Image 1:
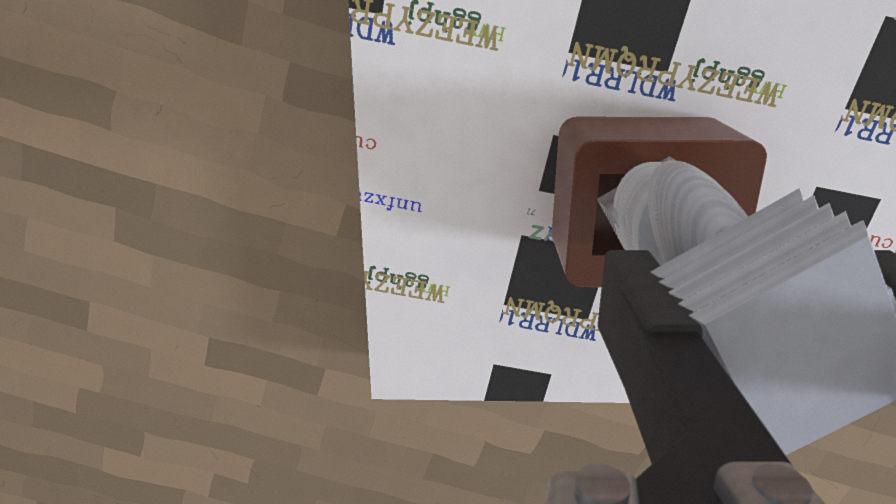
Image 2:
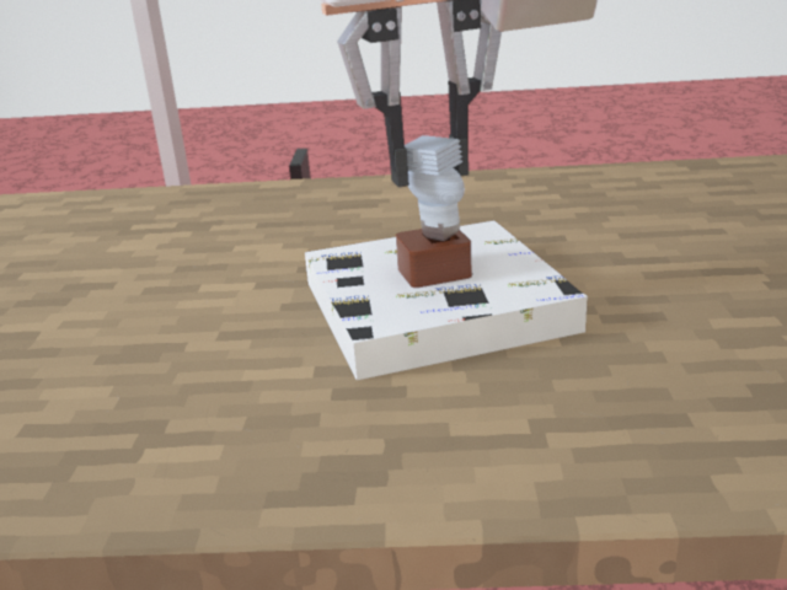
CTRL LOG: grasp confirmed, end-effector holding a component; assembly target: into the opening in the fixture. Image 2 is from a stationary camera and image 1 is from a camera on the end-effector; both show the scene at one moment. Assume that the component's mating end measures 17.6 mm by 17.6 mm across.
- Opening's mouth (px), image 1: (639, 216)
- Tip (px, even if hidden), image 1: (644, 205)
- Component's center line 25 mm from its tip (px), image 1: (693, 248)
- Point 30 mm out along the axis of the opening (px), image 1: (680, 271)
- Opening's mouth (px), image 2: (440, 236)
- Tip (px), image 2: (442, 234)
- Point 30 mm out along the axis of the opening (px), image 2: (439, 192)
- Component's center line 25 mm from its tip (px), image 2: (437, 199)
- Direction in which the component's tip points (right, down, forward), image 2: [0.16, 0.87, 0.47]
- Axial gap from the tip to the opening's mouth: 2.3 mm
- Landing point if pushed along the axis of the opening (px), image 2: (442, 237)
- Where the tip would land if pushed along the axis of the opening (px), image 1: (641, 202)

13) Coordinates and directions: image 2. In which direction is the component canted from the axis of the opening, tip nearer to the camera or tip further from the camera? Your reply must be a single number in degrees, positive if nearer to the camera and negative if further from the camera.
-2.1

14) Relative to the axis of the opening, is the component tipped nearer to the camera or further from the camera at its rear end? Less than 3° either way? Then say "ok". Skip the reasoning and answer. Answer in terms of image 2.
ok

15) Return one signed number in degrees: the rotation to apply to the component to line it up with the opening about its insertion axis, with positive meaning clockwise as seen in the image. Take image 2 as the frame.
31.5

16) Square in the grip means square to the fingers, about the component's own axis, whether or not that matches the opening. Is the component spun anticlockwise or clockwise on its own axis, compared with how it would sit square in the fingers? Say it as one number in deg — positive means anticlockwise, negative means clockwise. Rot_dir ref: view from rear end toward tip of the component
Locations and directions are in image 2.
31.5

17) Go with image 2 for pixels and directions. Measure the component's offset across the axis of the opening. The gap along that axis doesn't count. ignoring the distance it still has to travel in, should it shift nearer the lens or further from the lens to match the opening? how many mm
further from the lens, 3.2 mm
